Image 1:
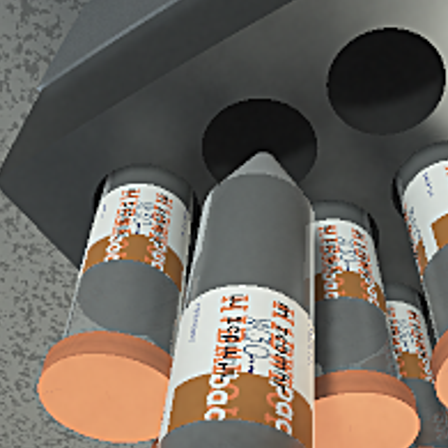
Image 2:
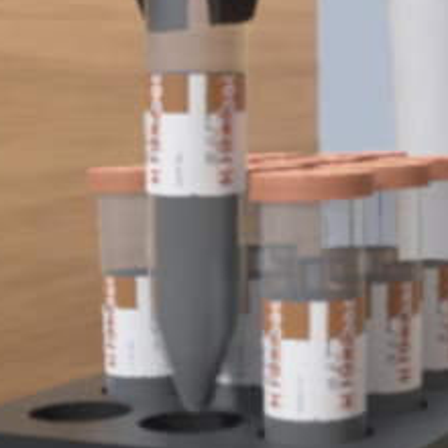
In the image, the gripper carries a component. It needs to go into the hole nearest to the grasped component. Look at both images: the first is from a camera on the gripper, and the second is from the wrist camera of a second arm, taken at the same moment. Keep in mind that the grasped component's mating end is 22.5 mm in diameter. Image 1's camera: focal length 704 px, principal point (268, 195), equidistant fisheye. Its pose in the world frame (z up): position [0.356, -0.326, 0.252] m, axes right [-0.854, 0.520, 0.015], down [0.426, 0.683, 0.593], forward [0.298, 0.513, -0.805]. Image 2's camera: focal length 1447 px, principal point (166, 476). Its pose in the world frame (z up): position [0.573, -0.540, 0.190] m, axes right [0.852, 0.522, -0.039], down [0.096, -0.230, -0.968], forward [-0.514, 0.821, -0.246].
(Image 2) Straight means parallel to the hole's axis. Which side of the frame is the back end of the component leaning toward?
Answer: Right
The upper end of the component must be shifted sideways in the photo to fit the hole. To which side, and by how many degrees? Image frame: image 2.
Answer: Left, 2°
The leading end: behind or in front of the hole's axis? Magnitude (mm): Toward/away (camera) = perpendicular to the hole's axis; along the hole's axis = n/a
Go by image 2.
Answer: Behind, 2 mm
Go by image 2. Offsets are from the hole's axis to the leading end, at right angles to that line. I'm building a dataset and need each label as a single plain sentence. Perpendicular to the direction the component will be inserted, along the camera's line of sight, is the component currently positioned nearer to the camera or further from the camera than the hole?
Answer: It is positioned further from the camera.
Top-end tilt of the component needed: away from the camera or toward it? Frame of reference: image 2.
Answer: The top end needs tilting 3° away from the camera.
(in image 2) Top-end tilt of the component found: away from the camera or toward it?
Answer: The top end is tilted 3° toward the camera.
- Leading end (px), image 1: (263, 163)
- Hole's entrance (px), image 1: (259, 149)
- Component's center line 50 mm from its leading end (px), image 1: (247, 328)
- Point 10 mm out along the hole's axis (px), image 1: (259, 174)
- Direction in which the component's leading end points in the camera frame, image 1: [0.05, -0.59, 0.80]
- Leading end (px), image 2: (197, 408)
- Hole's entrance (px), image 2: (192, 421)
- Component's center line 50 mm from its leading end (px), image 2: (196, 196)
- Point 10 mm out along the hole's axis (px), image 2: (190, 379)
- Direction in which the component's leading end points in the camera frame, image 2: [0.01, 0.95, 0.30]
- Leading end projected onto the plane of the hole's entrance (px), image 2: (198, 419)
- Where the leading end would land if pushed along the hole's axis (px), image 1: (263, 156)
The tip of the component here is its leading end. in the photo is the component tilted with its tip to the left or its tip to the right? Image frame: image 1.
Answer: right
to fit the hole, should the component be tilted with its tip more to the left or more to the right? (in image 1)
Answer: left
